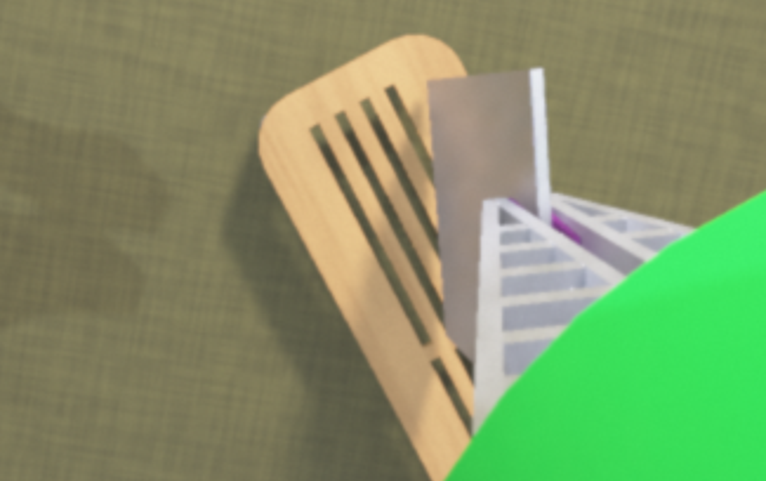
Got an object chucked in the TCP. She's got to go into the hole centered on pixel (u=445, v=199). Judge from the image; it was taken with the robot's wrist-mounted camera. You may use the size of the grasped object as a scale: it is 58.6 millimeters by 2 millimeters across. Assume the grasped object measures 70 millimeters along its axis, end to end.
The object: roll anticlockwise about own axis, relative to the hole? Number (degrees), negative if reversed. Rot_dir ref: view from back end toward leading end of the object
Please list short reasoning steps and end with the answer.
Across its leading end, its midline runs from [430, 81] to [449, 332]
Matched to the hole, that would run from [383, 96] to [495, 317]
So it's rolled about 23° clockwise
=> -23

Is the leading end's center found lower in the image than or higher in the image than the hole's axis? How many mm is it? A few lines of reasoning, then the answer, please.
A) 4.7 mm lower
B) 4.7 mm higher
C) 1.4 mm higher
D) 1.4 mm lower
Leading end at [440, 209], hole at [445, 199]
Gap along the axis ≈ 6.7 mm
Pushed straight in, it lands at [434, 205]
Its miss has a component of 5.9 px toward the bottom of the picture
Scale that way ≈ 4.23 px/mm
Offset = 5.9 / 4.23 = 1.4 mm
=> D

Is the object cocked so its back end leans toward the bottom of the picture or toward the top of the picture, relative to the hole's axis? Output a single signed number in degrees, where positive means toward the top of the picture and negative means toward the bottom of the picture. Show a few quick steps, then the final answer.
Leading end at [440, 209]
30 mm back along its center line: [476, 227]
If it were straight, that would be at [471, 231]
The difference has a component of 3.9 px toward the top of the picture
At about 5.05 px/mm, that's 3.9 / 5.05 = 0.8 mm
Its back end leans asin(0.8 / 30) = 2° that way, so its leading end points toward the bottom of the picture
=> +2

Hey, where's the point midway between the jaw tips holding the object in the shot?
[519, 240]

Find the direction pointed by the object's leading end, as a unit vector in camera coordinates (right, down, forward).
[-0.13, -0.13, 0.98]
